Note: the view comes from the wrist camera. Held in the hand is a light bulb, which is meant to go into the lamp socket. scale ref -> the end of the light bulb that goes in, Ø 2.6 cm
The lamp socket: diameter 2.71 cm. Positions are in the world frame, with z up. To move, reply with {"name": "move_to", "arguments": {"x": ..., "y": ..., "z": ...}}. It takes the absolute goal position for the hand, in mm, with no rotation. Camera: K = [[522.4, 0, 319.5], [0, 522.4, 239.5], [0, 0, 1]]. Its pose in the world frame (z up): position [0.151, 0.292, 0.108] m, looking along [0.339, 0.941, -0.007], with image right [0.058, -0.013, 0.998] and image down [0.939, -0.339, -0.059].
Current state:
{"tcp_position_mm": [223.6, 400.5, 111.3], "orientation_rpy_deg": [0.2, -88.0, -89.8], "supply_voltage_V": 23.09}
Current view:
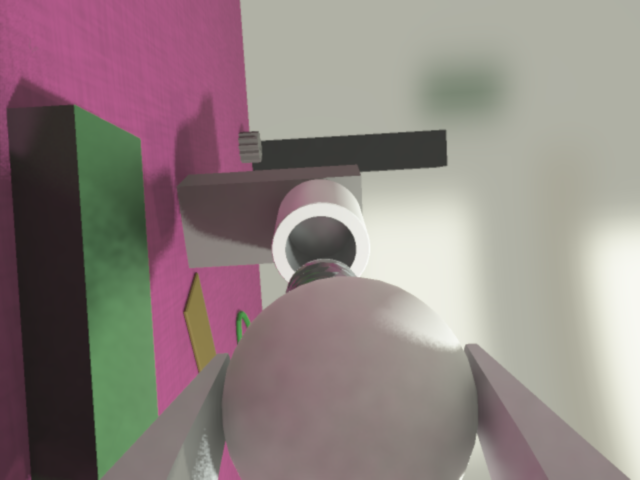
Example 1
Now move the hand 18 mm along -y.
{"name": "move_to", "arguments": {"x": 223.6, "y": 382.5, "z": 111.3}}
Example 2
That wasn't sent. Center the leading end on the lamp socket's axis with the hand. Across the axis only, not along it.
{"name": "move_to", "arguments": {"x": 218.4, "y": 400.5, "z": 111.2}}
